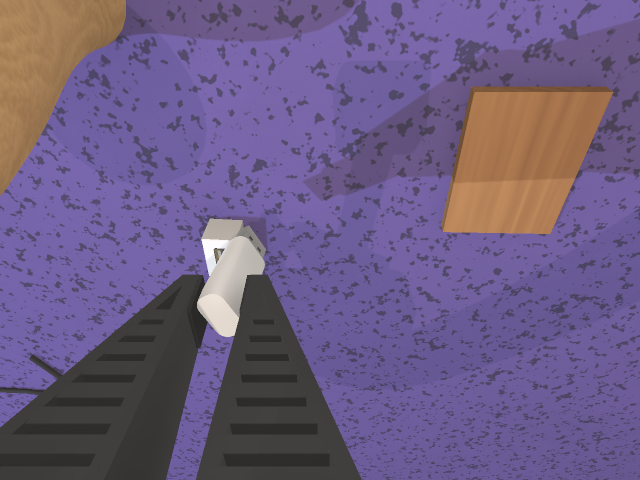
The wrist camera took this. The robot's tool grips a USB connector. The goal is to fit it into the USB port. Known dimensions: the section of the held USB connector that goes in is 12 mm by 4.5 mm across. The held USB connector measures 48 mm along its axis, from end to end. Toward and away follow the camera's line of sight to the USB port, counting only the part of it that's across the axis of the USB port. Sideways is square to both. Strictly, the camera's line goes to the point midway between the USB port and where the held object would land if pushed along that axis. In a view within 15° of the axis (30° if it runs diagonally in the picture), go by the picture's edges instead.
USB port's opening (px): (221, 259)
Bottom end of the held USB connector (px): (252, 239)
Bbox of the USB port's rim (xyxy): [214, 248, 229, 269]
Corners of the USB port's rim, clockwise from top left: (214, 248), (225, 249), (229, 269), (218, 269)
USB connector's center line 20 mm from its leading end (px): (241, 266)
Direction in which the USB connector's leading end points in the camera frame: [0.04, -0.44, 0.90]
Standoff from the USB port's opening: 14.5 mm
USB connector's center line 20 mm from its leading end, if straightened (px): (242, 277)
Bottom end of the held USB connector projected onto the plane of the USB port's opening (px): (259, 217)
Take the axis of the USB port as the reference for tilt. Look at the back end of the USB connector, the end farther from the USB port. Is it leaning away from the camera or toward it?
Toward it
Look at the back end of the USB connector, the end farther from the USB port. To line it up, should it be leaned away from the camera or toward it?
Away
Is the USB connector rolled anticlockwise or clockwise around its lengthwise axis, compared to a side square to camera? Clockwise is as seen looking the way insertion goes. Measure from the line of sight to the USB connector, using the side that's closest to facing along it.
Clockwise
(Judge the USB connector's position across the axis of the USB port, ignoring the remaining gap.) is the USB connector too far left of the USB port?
no
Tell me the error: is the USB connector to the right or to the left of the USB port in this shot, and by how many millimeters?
To the right, 9.6 millimeters
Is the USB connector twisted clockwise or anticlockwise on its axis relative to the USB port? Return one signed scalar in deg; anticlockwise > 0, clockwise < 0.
32.6
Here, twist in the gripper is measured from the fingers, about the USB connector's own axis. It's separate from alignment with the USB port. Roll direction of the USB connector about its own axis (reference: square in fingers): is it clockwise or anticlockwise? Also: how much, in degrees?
30.3° anticlockwise
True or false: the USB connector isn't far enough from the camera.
True
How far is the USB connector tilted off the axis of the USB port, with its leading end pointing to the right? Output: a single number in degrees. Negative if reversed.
4.3
